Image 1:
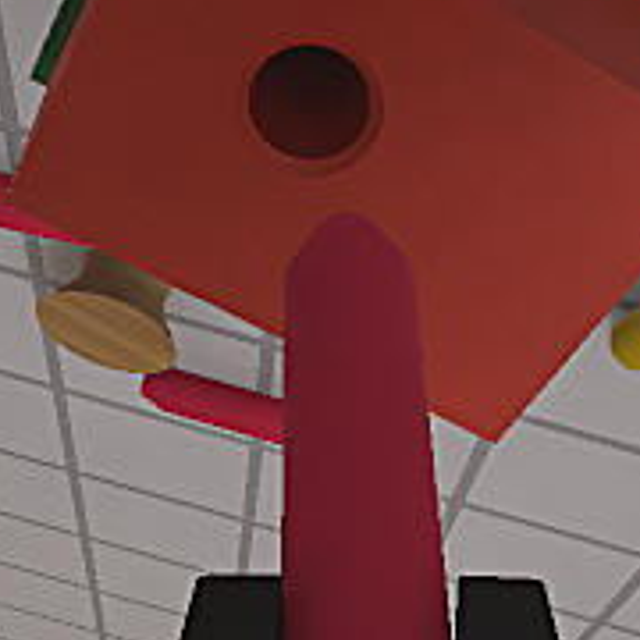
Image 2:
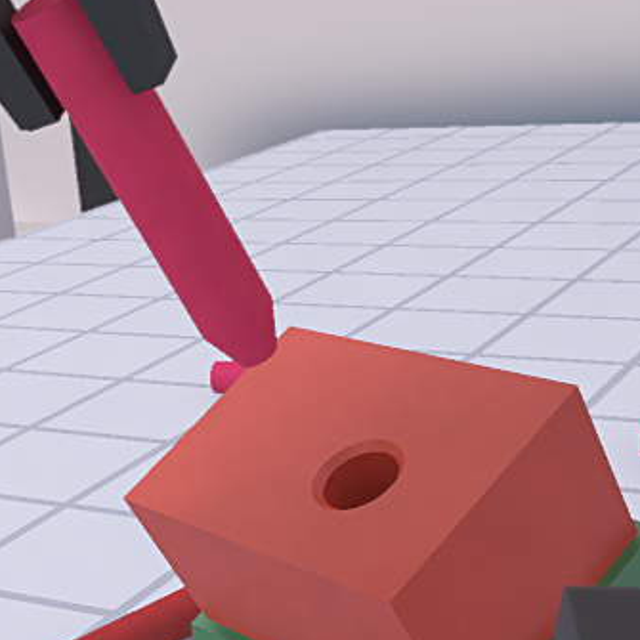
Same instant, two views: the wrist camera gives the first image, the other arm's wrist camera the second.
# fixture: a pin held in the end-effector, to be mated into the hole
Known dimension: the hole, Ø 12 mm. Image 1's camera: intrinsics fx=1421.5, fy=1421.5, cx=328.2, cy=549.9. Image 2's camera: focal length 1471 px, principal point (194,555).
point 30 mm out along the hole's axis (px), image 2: (270,316)
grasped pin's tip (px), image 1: (346,241)

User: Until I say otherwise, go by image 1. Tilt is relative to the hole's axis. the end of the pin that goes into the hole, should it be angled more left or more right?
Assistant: right

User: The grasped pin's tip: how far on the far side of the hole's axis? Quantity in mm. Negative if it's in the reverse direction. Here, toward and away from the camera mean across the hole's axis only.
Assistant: -1
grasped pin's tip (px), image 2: (258,354)
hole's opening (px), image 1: (308,109)
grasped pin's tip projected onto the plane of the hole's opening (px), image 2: (331,481)

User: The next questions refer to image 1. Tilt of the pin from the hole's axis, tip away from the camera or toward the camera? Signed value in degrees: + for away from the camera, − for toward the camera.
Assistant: -4

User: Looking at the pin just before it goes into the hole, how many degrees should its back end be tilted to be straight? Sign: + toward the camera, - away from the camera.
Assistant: +4°
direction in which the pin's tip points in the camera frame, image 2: [0.48, 0.71, 0.52]
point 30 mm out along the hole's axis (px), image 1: (294,279)

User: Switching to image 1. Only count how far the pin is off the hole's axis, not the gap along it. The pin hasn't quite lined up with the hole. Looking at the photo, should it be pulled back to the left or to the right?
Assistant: It should be pulled back to the left.

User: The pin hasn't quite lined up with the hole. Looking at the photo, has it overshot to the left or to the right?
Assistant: It has overshot to the right.
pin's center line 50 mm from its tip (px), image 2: (67,26)
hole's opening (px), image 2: (357,474)
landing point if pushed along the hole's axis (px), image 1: (351,105)
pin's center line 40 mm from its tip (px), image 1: (364,602)
